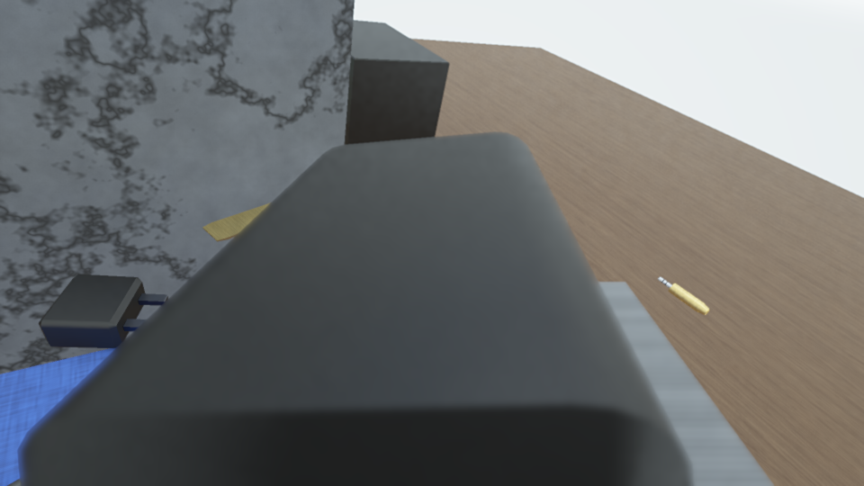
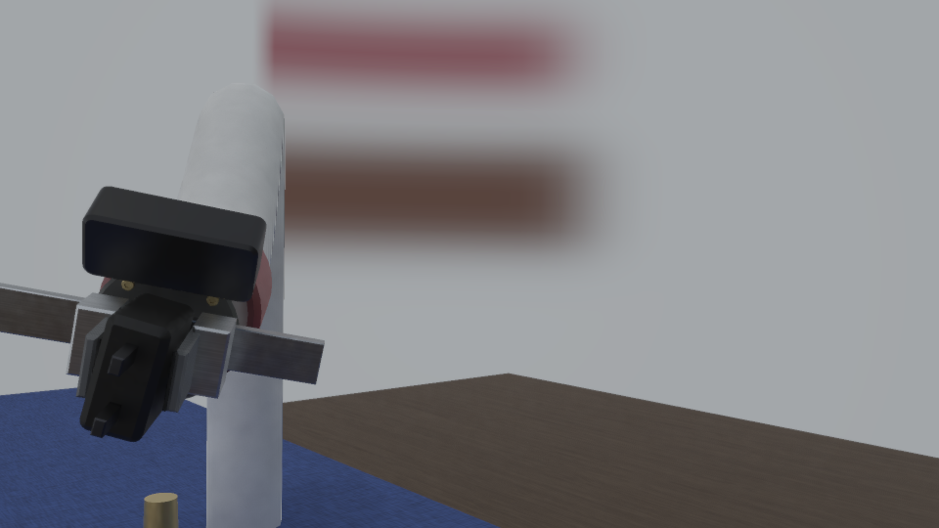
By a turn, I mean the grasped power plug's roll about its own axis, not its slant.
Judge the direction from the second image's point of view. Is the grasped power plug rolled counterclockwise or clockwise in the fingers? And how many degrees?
6° clockwise
